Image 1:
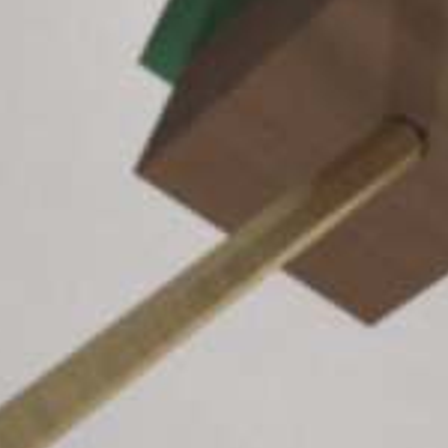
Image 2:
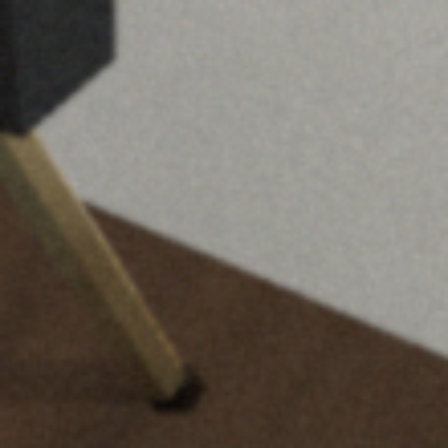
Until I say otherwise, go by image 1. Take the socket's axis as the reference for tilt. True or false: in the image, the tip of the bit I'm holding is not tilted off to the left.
True
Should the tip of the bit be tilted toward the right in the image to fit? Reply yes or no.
no
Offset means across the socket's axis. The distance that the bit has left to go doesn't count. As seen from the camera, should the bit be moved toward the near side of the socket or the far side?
far
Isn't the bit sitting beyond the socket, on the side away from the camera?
No
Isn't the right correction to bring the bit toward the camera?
No
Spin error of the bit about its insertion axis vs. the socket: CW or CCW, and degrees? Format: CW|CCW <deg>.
CW 11
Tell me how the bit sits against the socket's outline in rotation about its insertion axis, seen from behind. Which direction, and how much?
Clockwise, 11 degrees
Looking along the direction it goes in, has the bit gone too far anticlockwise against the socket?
No
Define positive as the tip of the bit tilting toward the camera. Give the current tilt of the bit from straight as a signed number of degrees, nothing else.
-13
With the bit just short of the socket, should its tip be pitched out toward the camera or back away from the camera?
Out toward the camera
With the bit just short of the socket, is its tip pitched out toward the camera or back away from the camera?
Back away from the camera
